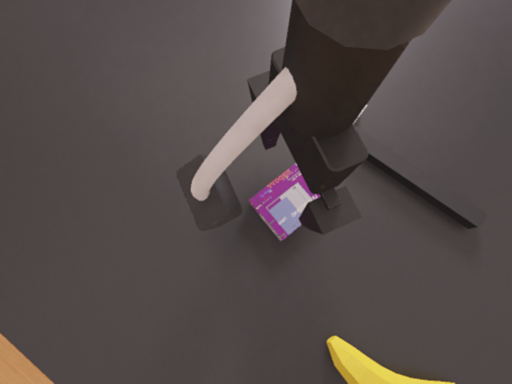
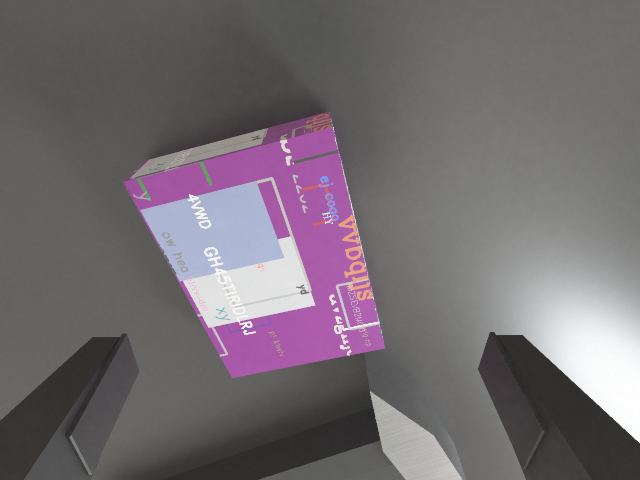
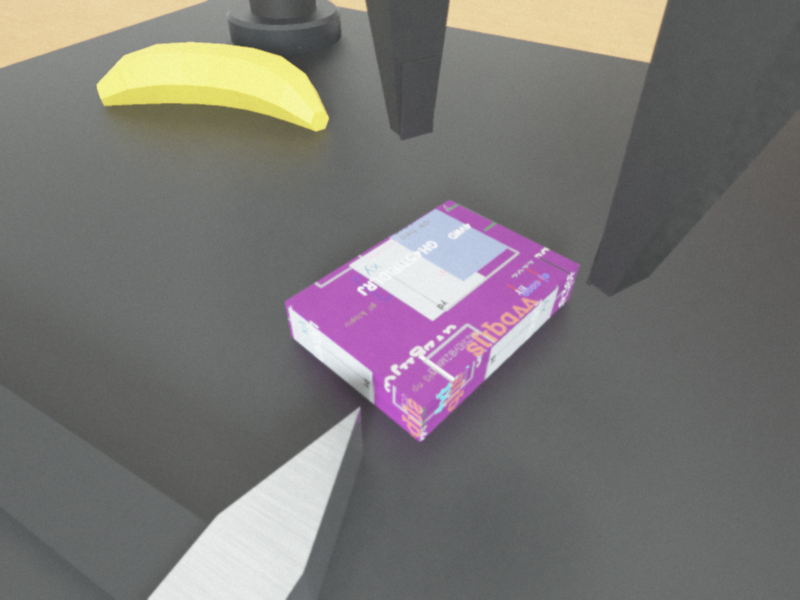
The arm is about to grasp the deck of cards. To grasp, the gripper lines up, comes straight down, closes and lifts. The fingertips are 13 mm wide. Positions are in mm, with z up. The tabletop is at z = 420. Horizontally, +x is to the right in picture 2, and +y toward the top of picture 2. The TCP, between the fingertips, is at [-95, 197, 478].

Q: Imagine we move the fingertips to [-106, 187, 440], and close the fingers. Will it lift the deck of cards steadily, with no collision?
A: No

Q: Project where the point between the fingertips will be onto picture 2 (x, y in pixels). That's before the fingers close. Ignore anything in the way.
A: [277, 286]

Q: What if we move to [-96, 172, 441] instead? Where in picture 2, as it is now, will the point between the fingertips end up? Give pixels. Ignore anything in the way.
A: [310, 321]
